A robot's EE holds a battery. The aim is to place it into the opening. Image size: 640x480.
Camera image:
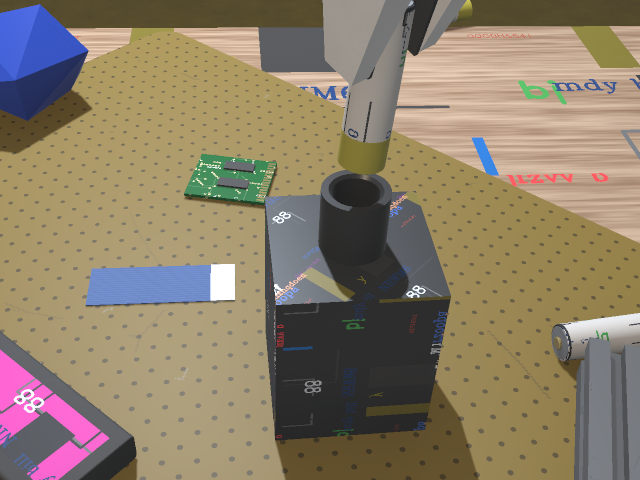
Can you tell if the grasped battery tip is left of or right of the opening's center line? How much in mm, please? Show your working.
Lower end at (361, 162), opening at (356, 190)
Gap along the axis ≈ 12.3 mm
Pushed straight in, it lands at (358, 196)
Its miss has a component of 2.2 px right
Scale that way ≈ 3.27 px/mm
Offset = 2.2 / 3.27 = 0.7 mm
Final answer: Right, 0.7 mm
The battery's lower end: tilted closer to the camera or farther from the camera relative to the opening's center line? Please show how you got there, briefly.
Lower end at (361, 162)
30 mm back along its center line: (377, 69)
If it were straight, that would be at (368, 71)
The difference has a component of 3.5 px farther from the camera
At about 1.77 px/mm, that's 3.5 / 1.77 = 2.0 mm
Its top leans asin(2.0 / 30) = 4° that way, so its lower end points closer to the camera
Final answer: Closer
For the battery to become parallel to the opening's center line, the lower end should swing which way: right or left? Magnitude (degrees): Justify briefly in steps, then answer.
Lower end at (361, 162)
30 mm back along its center line: (377, 69)
If it were straight, that would be at (368, 71)
The difference has a component of 7.9 px right
At about 3.67 px/mm, that's 7.9 / 3.67 = 2.2 mm
Its top leans asin(2.2 / 30) = 4° that way, so its lower end points left
Final answer: Right, 4 degrees
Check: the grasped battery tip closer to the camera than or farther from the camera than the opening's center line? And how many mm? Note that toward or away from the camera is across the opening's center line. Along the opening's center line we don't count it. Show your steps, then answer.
Lower end at (361, 162), opening at (356, 190)
Gap along the axis ≈ 12.3 mm
Pushed straight in, it lands at (358, 196)
Its miss has a component of 5.8 px closer to the camera
Scale that way ≈ 1.95 px/mm
Offset = 5.8 / 1.95 = 3.0 mm
Final answer: Closer, 3.0 mm
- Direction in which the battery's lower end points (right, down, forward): [-0.12, 0.80, 0.59]
